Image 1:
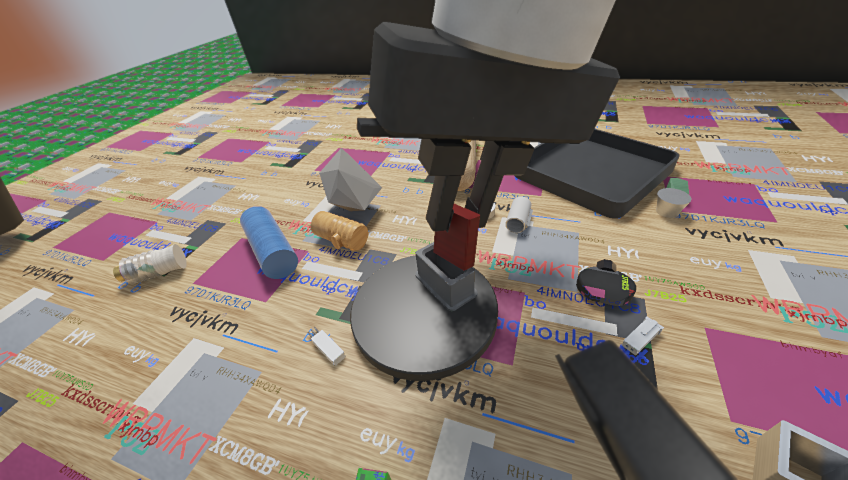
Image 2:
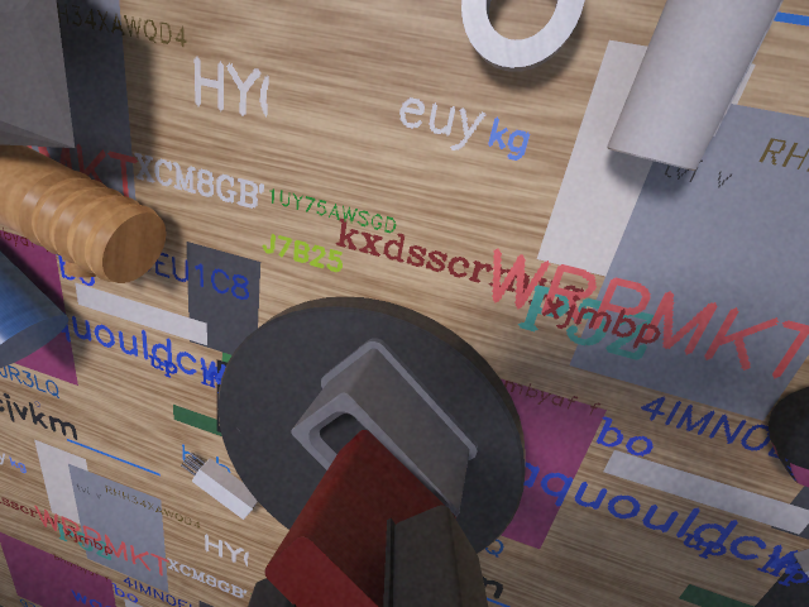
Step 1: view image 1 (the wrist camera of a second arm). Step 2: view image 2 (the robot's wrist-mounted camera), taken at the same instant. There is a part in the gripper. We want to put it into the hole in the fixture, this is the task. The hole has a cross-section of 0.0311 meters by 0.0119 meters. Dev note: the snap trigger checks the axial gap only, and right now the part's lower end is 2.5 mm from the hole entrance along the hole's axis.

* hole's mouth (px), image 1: (443, 260)
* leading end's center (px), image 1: (453, 258)
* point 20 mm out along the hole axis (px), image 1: (442, 237)
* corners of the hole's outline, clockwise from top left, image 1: (423, 252), (437, 244), (466, 269), (451, 278)
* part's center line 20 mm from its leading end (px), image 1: (455, 231)
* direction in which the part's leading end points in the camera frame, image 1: [-0.03, 0.88, 0.48]
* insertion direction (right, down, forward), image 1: [0.08, 0.75, 0.65]
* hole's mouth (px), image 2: (373, 473)
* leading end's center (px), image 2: (396, 486)
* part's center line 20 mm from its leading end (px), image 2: (375, 549)
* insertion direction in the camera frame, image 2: [0.25, -0.37, 0.89]
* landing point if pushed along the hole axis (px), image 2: (399, 478)
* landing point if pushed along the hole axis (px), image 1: (453, 261)
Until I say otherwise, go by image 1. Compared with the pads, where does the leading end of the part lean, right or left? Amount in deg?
5° right
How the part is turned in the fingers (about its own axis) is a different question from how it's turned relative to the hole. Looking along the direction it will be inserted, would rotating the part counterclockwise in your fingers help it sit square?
No
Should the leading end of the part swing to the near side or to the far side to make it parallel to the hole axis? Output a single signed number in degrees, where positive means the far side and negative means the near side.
12
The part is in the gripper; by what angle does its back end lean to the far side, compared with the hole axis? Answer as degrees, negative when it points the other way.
12
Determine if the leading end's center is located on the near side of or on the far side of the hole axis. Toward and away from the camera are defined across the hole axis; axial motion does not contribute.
near side
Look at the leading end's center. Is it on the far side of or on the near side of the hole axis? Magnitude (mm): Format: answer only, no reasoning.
0.9 mm to the near side
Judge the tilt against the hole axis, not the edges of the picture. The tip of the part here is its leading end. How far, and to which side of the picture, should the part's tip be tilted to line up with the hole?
6° to the right
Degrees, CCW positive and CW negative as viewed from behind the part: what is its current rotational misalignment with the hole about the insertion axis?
6°
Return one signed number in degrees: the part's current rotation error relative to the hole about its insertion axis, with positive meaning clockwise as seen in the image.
-6
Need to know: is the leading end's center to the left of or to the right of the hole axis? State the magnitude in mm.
6.3 mm right
